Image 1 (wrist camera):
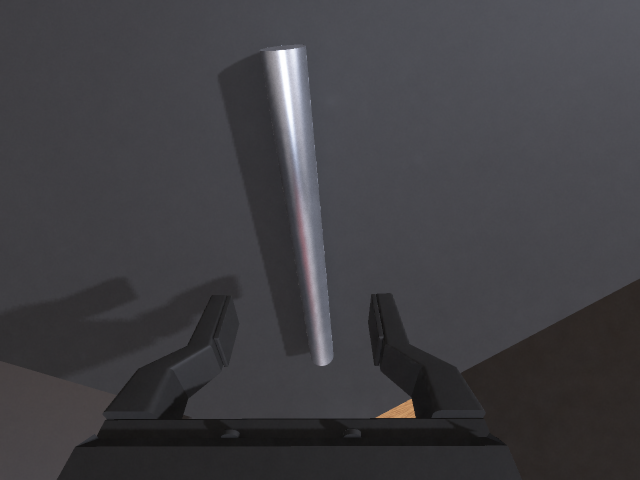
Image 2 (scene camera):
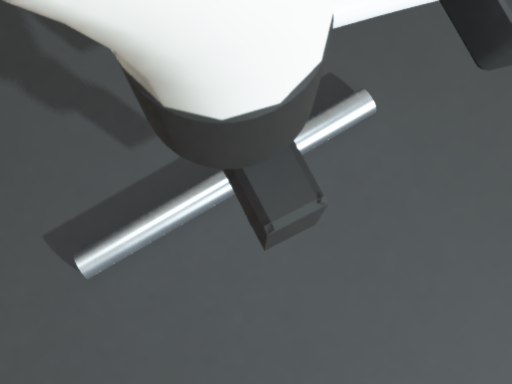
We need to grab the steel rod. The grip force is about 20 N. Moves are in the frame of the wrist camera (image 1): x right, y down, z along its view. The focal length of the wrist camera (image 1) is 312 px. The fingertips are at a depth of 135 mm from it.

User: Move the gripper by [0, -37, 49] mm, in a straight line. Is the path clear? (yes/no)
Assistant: no

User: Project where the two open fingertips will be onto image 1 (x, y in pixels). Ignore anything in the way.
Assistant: [258, 228] and [356, 227]
